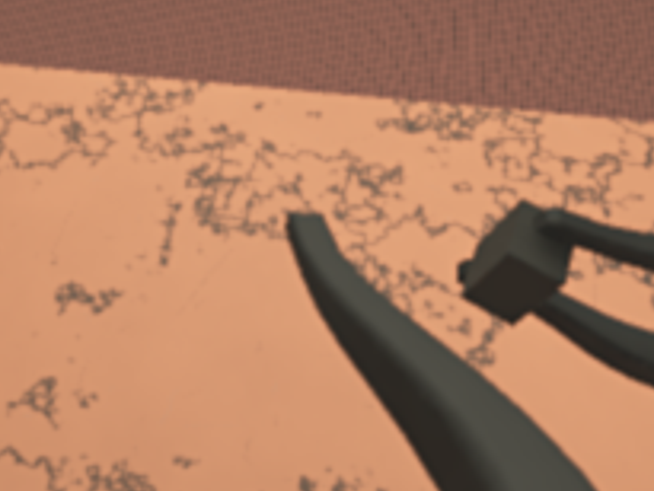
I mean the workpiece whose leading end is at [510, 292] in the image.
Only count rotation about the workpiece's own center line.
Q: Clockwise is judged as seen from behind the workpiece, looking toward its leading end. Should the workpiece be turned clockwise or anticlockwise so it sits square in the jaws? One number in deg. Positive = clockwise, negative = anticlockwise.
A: -9.5

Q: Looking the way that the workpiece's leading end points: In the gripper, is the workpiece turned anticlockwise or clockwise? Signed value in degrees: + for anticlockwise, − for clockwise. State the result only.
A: -9.5

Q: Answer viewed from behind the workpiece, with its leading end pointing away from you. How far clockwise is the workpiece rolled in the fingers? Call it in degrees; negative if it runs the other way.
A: +9.5

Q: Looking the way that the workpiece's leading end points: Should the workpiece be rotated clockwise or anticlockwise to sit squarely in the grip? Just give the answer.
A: anticlockwise
